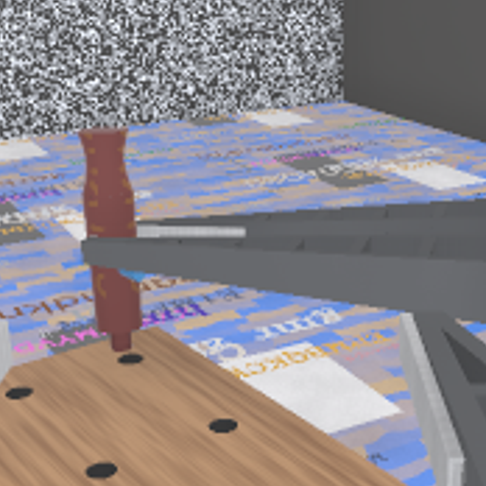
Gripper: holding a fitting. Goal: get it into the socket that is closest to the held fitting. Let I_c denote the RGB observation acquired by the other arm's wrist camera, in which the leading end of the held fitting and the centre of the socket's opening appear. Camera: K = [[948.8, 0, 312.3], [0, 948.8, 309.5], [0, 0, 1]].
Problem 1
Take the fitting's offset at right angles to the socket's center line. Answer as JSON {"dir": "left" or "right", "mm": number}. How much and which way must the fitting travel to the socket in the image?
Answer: {"dir": "right", "mm": 2.4}
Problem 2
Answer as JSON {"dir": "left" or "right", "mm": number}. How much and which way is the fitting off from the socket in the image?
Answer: {"dir": "left", "mm": 2.4}
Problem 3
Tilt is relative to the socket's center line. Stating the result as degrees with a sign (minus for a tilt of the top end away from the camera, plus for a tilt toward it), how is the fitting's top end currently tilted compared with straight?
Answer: -5.2°
